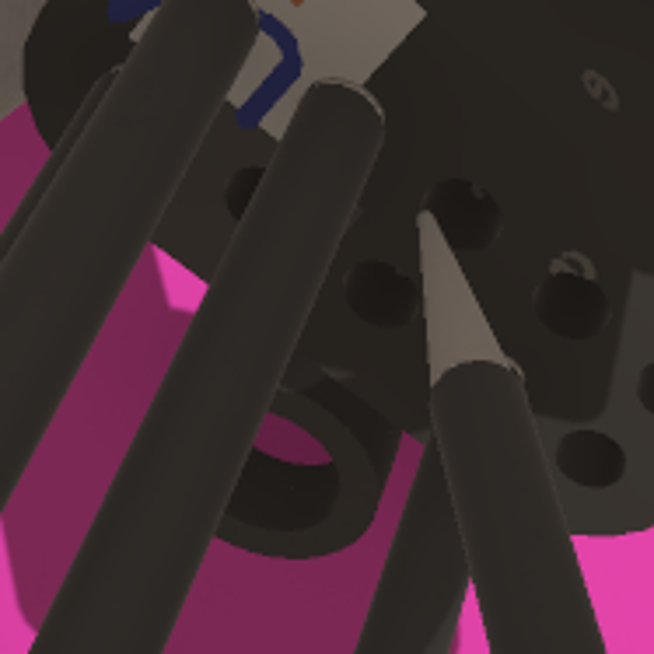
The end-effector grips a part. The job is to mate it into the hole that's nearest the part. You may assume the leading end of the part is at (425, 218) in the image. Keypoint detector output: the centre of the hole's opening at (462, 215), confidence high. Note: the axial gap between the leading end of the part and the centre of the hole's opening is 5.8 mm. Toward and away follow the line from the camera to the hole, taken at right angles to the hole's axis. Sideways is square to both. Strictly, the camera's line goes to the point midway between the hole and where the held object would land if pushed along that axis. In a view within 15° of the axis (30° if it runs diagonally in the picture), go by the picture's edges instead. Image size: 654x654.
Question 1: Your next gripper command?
Swing the part's back end 16 degrees left and 14 degrees to the far side, pivoting on its tip. Shift the part 3 mm right and 2 mm to the far side. Then push it straight in.

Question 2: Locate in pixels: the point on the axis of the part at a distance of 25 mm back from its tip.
(469, 371)

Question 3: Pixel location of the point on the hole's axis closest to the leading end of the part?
(448, 253)

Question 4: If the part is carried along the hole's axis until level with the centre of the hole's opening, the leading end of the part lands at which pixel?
(440, 180)
